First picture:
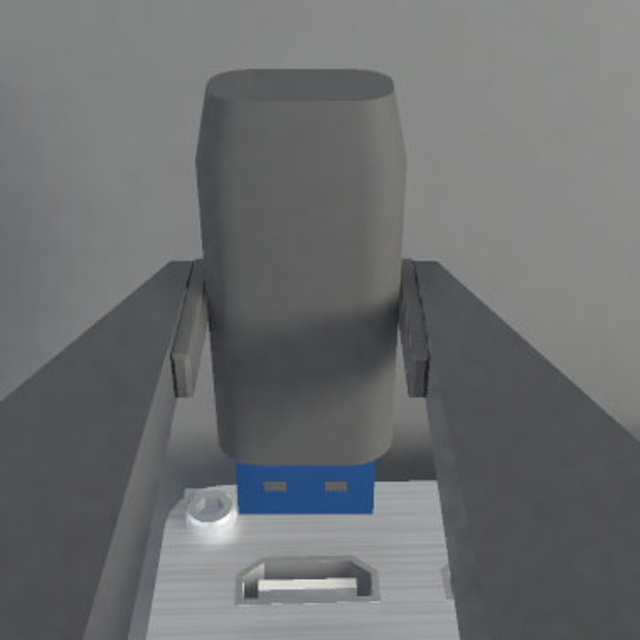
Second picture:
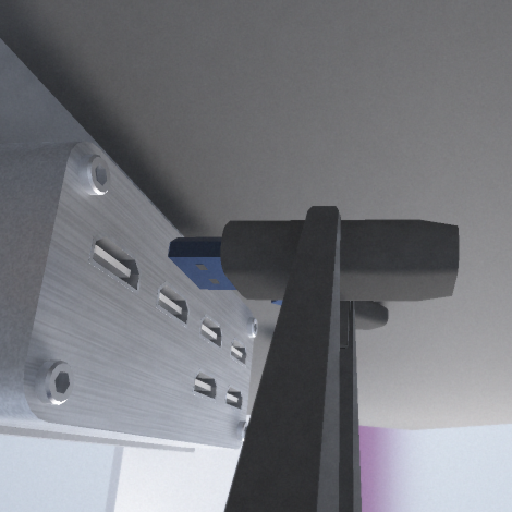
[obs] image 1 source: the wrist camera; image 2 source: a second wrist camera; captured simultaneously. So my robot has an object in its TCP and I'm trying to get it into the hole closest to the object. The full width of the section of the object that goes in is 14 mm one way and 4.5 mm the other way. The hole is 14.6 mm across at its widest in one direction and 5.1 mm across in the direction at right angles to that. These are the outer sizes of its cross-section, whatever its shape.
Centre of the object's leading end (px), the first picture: (306, 500)
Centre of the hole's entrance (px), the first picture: (307, 579)
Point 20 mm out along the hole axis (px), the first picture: (305, 444)
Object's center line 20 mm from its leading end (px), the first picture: (304, 346)
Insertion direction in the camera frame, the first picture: [0.00, 0.85, 0.52]
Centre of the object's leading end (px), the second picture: (185, 262)
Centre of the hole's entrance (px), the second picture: (118, 262)
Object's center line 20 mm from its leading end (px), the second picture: (301, 262)
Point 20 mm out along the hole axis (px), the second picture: (230, 262)
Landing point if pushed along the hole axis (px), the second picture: (118, 262)
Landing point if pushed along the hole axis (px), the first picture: (307, 579)
